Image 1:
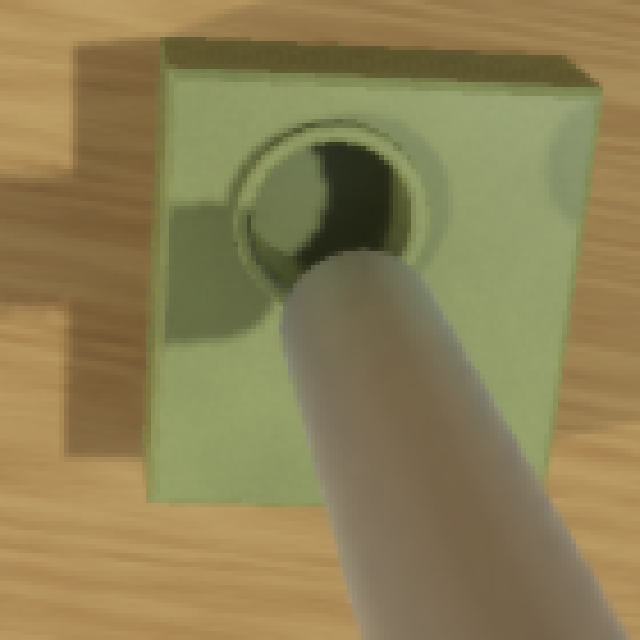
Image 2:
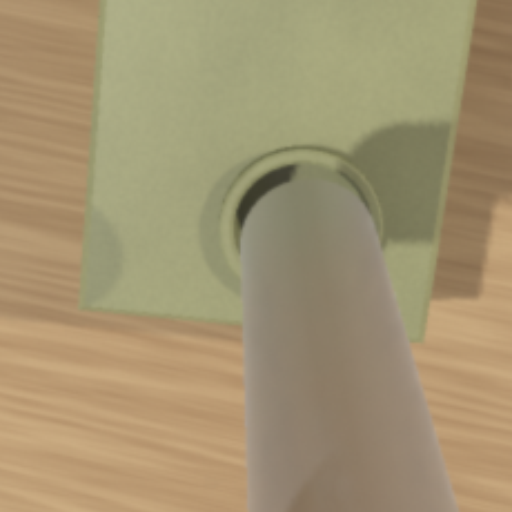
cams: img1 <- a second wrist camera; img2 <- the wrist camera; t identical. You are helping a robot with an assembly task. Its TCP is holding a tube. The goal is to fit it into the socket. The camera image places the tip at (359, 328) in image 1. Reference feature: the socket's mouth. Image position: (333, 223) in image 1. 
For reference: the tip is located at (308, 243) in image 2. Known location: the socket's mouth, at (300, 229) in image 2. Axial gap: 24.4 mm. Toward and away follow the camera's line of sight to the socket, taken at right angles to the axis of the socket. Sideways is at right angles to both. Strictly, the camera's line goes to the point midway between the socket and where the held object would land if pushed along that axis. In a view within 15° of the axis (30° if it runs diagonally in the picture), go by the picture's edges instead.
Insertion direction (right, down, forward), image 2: [0.11, -0.34, 0.93]
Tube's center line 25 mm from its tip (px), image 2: (318, 311)
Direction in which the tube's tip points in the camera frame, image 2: [0.09, -0.38, 0.92]
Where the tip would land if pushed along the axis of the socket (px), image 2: (302, 197)
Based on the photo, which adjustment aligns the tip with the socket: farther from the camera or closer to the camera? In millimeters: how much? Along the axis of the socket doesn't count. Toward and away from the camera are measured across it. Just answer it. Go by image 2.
4.9 mm farther
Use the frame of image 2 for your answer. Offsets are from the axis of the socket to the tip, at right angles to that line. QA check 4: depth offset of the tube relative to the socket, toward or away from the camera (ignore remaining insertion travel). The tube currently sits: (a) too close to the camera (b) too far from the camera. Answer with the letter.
a
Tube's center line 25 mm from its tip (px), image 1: (390, 404)
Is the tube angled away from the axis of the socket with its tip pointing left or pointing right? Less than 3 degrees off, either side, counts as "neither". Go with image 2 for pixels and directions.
neither
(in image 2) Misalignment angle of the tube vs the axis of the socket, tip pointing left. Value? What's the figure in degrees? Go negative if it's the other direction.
1
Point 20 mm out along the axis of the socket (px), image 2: (304, 270)
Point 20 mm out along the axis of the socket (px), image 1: (355, 273)
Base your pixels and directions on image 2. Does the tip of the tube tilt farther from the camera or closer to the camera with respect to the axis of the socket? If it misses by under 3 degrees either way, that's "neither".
neither
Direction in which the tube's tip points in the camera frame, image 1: [-0.06, -0.39, 0.92]
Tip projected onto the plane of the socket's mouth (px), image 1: (331, 262)
